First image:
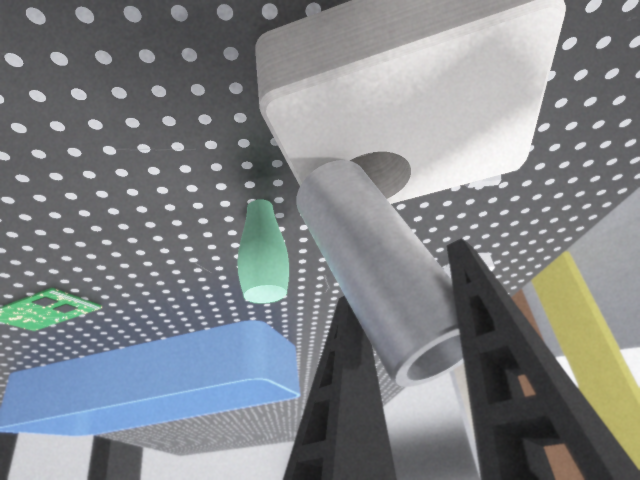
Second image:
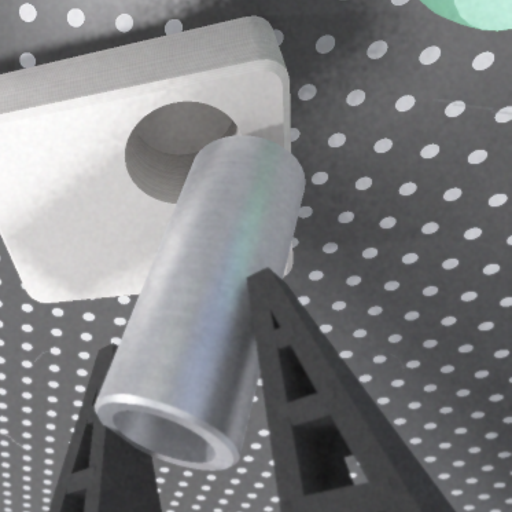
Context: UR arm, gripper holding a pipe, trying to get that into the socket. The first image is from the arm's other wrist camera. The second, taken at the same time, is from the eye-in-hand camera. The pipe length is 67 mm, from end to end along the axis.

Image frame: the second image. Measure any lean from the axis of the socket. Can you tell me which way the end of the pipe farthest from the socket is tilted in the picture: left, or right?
Left

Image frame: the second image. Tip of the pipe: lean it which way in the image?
Left

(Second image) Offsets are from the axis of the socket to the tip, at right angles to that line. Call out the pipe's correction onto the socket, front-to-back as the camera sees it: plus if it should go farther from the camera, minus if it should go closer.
-6 mm

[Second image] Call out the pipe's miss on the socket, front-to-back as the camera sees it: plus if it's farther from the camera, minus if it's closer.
+6 mm

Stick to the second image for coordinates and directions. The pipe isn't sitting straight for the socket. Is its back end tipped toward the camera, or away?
Away

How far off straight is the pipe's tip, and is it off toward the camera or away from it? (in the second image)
8°, toward the camera
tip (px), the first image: [332, 193]
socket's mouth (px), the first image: [371, 180]
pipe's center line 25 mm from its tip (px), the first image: [364, 241]
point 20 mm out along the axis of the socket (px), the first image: [382, 226]
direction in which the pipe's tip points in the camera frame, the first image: [-0.36, -0.67, 0.65]
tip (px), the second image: [245, 179]
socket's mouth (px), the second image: [183, 156]
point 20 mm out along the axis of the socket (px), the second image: [183, 204]
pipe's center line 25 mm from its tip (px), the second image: [220, 259]
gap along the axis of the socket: 5 mm
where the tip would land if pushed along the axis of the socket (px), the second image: [243, 167]
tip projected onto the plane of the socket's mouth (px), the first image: [329, 181]

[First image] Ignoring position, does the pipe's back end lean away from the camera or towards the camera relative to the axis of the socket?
towards

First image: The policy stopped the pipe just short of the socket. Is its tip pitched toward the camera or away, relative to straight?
Its tip is pitched away from the camera.
